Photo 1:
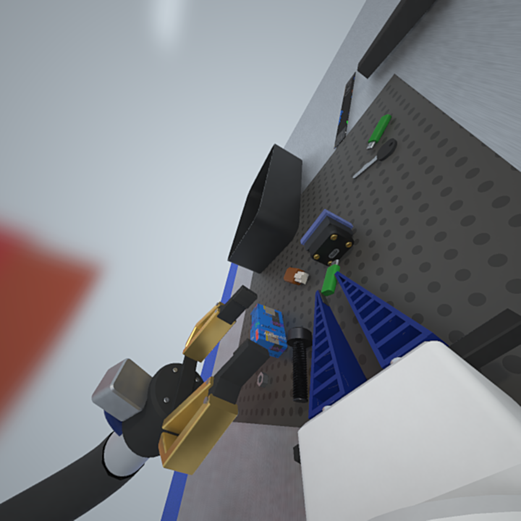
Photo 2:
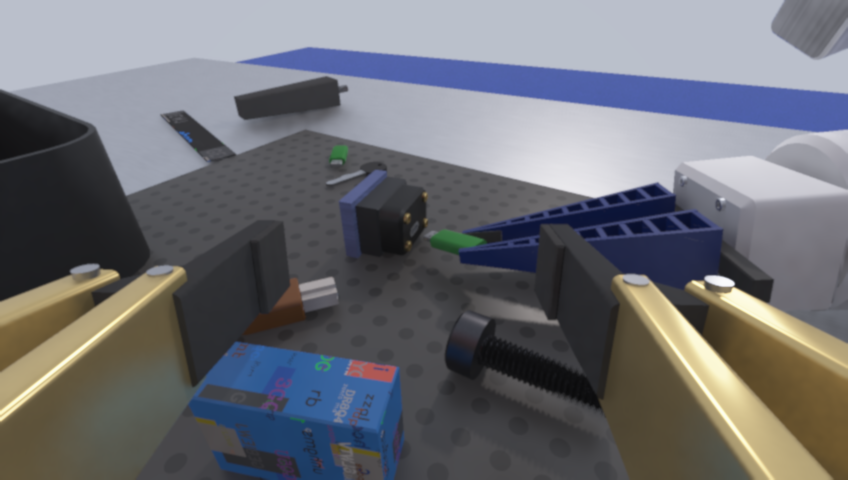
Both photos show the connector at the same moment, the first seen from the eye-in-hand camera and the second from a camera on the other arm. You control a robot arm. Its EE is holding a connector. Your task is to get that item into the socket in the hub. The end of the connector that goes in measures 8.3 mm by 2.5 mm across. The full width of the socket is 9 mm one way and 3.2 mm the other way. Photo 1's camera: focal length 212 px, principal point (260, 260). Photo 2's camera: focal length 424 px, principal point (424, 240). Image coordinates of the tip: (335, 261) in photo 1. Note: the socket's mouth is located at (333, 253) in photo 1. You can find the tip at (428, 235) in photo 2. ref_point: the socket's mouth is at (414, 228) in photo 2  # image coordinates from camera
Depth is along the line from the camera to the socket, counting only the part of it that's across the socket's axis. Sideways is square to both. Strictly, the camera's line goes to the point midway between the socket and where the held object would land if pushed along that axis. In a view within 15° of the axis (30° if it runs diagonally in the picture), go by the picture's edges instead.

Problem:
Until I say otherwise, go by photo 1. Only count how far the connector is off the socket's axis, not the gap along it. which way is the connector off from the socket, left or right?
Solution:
left

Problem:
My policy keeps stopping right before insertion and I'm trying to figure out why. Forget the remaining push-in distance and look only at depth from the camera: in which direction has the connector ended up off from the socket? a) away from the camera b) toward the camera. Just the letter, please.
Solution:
a

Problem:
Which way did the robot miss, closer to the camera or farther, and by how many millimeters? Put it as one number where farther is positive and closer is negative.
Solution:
+2.1 mm

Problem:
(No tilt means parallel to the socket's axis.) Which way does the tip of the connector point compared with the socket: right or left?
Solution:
Right

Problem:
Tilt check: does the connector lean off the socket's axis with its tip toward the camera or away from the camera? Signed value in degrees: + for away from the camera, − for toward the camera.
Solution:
-5

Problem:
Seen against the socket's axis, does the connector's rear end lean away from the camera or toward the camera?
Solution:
away
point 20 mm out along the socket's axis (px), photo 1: (339, 268)
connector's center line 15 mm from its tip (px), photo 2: (449, 241)
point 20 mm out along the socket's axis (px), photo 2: (451, 235)
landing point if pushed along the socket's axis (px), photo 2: (412, 232)
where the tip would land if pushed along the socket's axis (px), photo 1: (333, 255)
